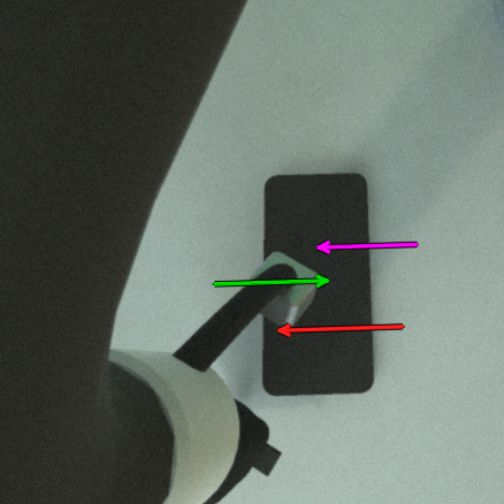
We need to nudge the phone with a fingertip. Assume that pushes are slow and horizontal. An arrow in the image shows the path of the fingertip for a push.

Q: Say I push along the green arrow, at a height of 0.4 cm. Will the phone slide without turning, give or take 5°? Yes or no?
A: Yes
